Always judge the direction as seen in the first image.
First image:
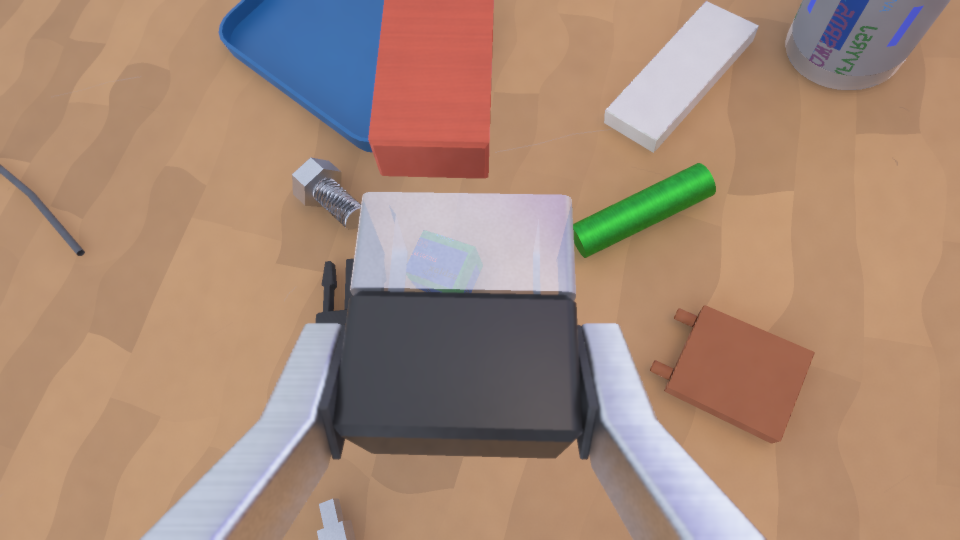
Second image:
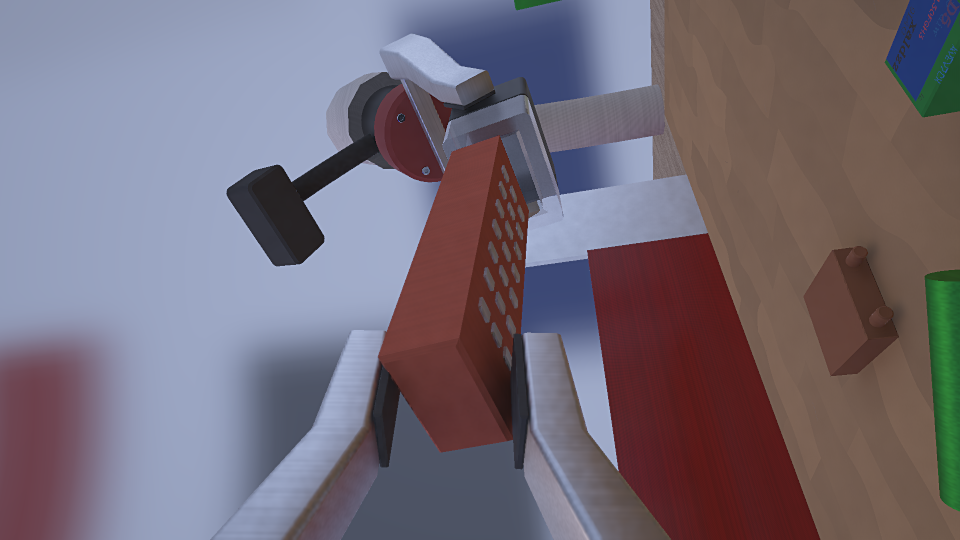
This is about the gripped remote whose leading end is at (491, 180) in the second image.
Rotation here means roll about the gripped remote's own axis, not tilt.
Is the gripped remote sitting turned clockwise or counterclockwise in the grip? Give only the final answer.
Clockwise

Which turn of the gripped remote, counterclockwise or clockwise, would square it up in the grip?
Counterclockwise
